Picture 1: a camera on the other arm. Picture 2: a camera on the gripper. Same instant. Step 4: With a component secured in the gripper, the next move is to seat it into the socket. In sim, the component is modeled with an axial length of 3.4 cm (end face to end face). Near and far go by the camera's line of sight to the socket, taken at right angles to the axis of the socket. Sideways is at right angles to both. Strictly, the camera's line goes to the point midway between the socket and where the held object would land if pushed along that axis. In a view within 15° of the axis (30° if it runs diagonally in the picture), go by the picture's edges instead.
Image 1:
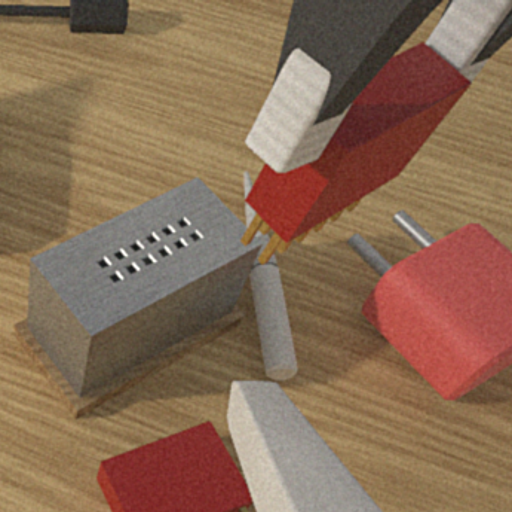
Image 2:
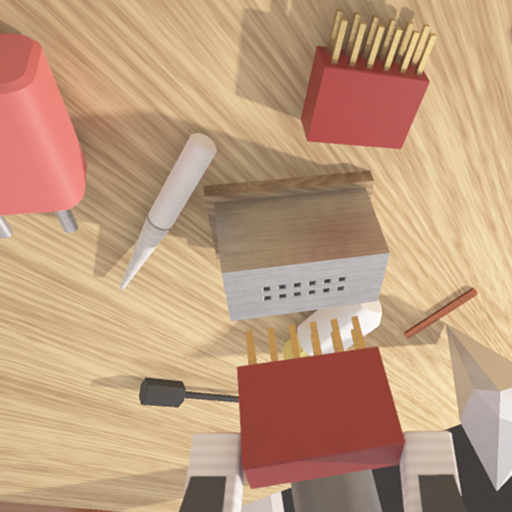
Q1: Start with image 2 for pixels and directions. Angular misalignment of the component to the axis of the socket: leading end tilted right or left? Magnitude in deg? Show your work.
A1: Leading end at (302, 331)
30 mm back along its center line: (322, 448)
If it were straight, that would be at (328, 451)
The difference has a component of 4.7 px left
At about 4.84 px/mm, that's 4.7 / 4.84 = 1.0 mm
Its back end leans asin(1.0 / 30) = 2° that way, so its leading end points right
=> Right, 2°
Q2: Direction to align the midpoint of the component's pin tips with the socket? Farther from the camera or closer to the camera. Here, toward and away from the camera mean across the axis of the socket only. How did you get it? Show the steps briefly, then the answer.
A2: Image 2: leading end at (302, 331), socket at (304, 289)
Image 1: leading end at (298, 224), socket at (150, 249)
Let g be the gap along the axis, d the offset away from image 2's camera, and s the offset to the right in image 2
s ≈ -3.1 mm
In image 2 it looks 9.9 mm out along the axis: 0.81 g + 0.59 d + 0.01 s = 9.9
In image 1 it looks 27.3 mm across the axis (right is positive): -0.84 d - 0.55 s = 27.3
Solving: g = 34.5 mm, d = -30.5 mm
=> Farther
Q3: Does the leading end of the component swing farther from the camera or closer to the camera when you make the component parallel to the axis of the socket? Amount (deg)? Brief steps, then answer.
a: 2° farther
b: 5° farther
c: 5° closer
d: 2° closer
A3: If it were straight, the component would be seen about 59° from end-on
It's seen about 54° from end-on
Its back end leans 59 - 54 = 5° closer to the camera, so its leading end points farther from the camera
=> c
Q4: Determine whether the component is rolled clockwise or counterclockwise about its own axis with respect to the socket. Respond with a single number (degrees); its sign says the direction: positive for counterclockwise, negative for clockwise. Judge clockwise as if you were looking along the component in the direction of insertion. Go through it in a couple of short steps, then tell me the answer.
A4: Across its leading end, its midline runs from (247, 339) to (357, 323)
Matched to the socket, that would run from (247, 337) to (357, 325)
So it's rolled about 3° counterclockwise
=> +3
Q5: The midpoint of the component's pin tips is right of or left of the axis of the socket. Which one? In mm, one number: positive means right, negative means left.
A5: -3.1
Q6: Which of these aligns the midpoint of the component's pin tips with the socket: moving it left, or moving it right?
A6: Right
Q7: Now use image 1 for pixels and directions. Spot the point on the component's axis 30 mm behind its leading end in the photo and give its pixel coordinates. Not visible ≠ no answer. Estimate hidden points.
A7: (375, 111)
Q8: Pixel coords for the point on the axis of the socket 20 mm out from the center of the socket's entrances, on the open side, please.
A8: (164, 193)
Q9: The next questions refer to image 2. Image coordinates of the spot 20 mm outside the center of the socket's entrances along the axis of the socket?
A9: (316, 339)
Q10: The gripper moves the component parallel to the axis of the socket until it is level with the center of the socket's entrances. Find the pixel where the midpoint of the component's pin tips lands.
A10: (281, 228)
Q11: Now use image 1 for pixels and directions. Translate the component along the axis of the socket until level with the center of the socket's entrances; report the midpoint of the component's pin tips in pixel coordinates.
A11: (250, 320)
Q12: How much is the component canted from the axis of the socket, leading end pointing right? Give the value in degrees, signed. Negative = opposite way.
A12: -5
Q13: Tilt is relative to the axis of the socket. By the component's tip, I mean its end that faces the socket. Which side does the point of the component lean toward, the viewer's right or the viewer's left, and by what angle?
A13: The viewer's left, 5°
